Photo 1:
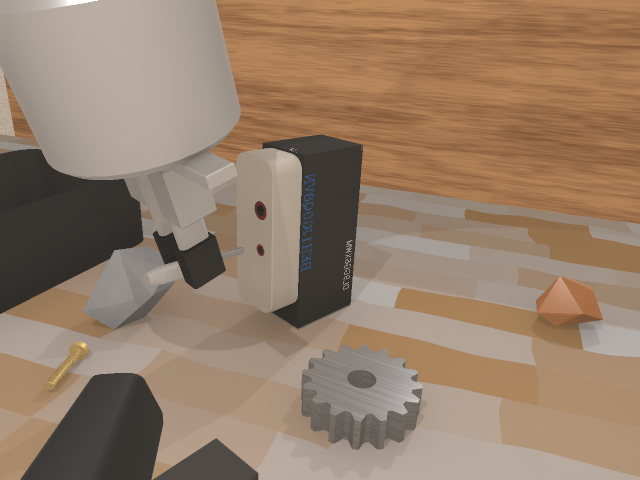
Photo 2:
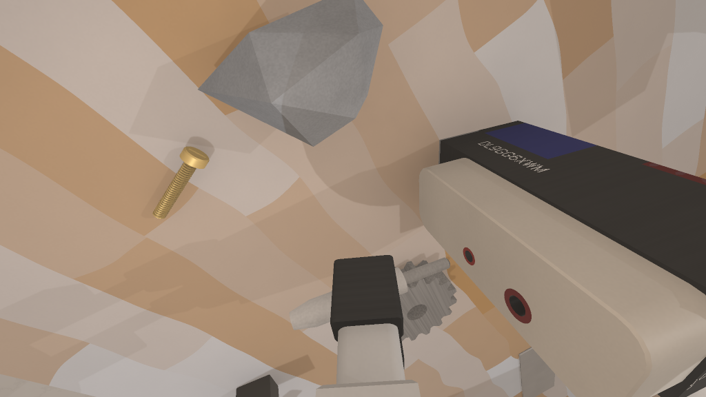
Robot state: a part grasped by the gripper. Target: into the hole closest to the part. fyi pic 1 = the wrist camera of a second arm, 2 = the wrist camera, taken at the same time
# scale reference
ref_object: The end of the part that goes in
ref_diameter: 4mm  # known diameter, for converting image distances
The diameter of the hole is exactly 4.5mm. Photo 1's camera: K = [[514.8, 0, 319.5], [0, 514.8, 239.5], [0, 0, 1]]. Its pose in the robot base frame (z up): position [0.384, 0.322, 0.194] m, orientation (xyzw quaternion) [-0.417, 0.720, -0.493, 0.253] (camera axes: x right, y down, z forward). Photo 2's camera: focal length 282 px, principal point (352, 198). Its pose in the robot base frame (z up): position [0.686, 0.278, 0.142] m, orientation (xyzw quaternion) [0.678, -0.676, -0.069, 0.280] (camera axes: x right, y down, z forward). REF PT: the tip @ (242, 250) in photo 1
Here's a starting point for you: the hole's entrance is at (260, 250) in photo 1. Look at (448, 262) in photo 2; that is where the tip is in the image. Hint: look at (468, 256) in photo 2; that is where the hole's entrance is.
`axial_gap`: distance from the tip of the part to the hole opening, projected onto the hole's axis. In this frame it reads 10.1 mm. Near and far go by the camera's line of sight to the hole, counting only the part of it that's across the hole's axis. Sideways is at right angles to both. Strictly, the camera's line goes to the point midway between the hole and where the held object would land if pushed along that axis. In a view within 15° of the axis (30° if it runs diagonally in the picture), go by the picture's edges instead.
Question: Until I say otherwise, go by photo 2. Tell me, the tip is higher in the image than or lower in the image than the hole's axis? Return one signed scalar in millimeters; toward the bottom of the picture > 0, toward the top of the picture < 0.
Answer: -0.3
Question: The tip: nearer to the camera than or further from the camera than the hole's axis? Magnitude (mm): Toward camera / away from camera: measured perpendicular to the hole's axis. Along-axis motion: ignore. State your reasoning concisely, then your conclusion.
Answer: Photo 2: tip at (448, 262), hole at (468, 256)
Photo 1: tip at (242, 250), hole at (260, 250)
Let g be the gap along the axis, d the offset away from photo 2's camera, and s the offset downward in photo 2
s ≈ -0.3 mm
In photo 2 it looks 7.3 mm out along the axis: 0.88 g + 0.47 d = 7.3
In photo 1 it looks -3.0 mm across the axis (down is positive): 0.93 d - 0.36 s = -3.0
Solving: g = 10.1 mm, d = -3.3 mm
Answer: nearer, 3.3 mm
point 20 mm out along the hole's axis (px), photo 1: (230, 259)
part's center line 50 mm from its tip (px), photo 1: (159, 275)
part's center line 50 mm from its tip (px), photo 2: (312, 313)
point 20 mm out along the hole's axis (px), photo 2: (420, 272)
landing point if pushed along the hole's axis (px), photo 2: (472, 253)
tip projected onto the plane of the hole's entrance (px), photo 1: (257, 245)
